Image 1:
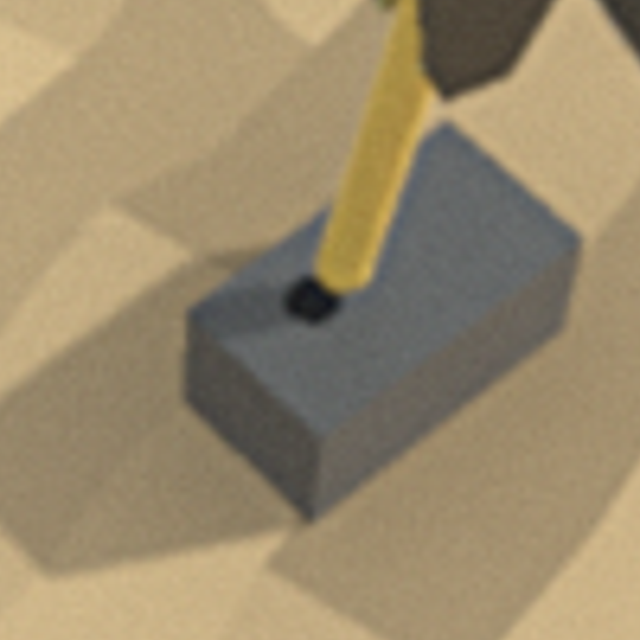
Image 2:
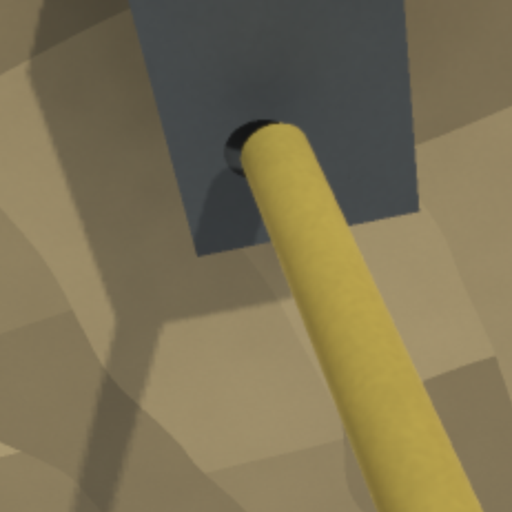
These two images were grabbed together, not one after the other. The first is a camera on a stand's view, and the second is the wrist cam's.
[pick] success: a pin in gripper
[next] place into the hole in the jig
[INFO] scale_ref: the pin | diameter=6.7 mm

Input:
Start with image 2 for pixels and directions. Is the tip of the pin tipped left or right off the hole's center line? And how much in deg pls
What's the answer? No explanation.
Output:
8° left
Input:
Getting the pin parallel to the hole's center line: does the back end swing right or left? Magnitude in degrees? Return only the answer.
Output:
8° left
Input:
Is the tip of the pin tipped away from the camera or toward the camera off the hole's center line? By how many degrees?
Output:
0°
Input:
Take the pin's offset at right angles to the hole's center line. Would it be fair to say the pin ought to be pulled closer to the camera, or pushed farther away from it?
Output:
pushed
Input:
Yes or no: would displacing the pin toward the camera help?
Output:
No
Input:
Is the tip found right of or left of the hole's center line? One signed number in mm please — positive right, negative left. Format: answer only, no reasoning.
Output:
+1
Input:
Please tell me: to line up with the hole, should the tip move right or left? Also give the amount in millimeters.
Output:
1 mm left
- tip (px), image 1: (343, 266)
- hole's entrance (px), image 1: (312, 299)
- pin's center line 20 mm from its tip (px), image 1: (371, 182)
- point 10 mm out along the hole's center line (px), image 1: (317, 253)
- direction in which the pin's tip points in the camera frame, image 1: [-0.07, 0.39, 0.92]
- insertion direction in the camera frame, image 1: [0.02, 0.48, 0.88]
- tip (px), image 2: (274, 153)
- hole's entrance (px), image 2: (260, 150)
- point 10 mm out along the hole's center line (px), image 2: (270, 211)
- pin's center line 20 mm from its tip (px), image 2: (331, 285)
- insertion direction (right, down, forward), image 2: [0.00, -0.74, 0.67]
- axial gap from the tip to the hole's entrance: 6 mm
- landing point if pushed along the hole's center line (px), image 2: (268, 120)
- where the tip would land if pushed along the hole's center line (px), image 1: (340, 291)
